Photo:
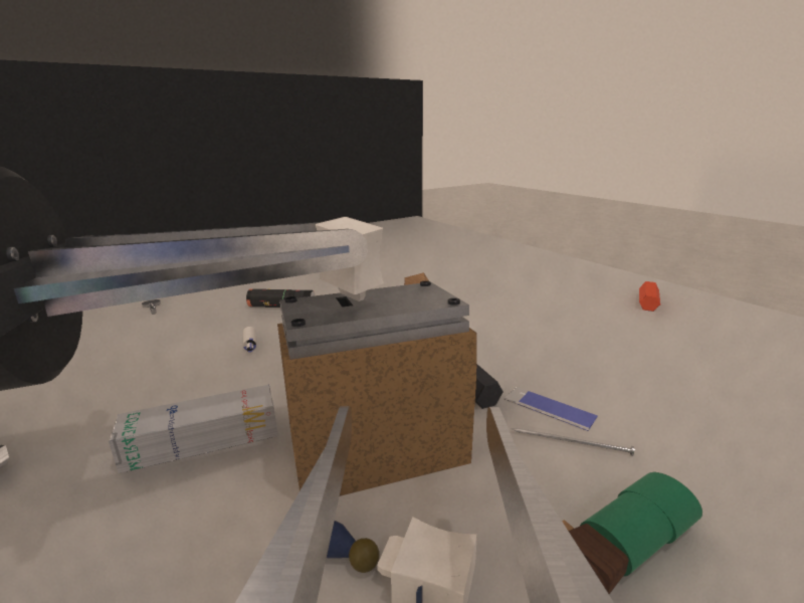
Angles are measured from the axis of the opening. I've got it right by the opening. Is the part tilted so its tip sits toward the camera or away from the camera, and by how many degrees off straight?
Tip away from the camera, 10°

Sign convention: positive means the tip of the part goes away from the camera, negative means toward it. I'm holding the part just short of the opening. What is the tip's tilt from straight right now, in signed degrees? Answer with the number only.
10

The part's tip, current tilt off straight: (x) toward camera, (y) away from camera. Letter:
y

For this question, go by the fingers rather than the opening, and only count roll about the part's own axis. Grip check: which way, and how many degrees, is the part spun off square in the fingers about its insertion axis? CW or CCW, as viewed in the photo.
CCW 29°

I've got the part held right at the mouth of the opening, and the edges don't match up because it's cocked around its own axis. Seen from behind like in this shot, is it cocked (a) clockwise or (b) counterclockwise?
b

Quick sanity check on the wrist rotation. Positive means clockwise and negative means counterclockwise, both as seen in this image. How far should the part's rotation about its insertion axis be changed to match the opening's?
29°

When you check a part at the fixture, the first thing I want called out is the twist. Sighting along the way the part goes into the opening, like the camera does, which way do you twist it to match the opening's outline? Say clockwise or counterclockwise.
clockwise

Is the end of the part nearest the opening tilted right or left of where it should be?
left

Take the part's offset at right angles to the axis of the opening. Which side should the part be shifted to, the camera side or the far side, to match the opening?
The far side, 7.6 mm.

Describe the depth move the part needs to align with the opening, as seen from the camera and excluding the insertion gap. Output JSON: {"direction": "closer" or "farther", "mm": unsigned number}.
{"direction": "farther", "mm": 7.6}

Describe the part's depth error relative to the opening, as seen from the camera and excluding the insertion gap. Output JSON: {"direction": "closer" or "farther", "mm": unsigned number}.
{"direction": "closer", "mm": 7.6}

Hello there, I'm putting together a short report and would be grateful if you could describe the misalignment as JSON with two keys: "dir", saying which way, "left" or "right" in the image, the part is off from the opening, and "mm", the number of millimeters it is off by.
{"dir": "right", "mm": 3.9}

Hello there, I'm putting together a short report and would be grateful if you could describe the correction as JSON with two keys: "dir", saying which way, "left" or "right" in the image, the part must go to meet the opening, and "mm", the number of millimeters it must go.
{"dir": "left", "mm": 3.9}
